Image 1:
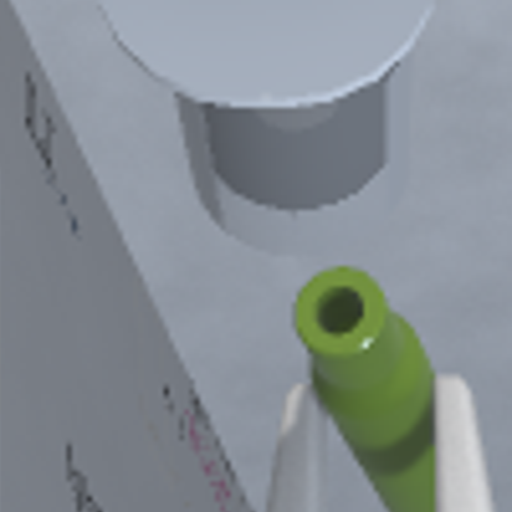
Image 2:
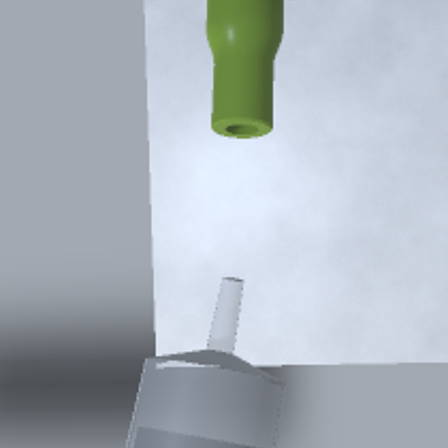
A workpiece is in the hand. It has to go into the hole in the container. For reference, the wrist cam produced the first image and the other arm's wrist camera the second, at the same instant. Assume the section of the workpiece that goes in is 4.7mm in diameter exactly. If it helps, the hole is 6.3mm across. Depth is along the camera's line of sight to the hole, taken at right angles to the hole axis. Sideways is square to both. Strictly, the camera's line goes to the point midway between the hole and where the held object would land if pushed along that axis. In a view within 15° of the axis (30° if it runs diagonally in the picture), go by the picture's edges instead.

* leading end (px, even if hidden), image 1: (305, 204)
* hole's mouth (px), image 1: (338, 310)
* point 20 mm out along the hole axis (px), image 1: (307, 249)
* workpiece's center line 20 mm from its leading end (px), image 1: (299, 130)
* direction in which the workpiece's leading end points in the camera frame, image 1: [-0.01, 0.51, 0.86]
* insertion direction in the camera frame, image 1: [0.15, 0.52, 0.84]
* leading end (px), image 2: (233, 279)
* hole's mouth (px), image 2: (242, 129)
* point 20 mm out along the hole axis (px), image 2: (239, 240)
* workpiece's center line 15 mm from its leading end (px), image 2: (215, 373)
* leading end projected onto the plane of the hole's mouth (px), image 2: (237, 134)
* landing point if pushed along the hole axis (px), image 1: (346, 287)
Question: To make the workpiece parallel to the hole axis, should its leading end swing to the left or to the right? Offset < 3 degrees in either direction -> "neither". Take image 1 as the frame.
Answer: right
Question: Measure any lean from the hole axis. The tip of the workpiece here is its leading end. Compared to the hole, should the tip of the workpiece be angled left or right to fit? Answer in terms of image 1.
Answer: Right.
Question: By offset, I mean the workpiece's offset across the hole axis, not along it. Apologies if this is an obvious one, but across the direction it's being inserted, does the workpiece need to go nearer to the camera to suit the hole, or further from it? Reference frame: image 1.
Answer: nearer
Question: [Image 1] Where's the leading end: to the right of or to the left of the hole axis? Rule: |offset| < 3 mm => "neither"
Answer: neither
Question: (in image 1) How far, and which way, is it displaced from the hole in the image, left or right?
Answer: 2.1 mm right
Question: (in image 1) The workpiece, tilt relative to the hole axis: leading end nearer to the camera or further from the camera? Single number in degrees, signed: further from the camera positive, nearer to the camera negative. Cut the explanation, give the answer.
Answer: 5
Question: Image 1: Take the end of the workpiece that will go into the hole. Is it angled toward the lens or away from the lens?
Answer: Away from the lens
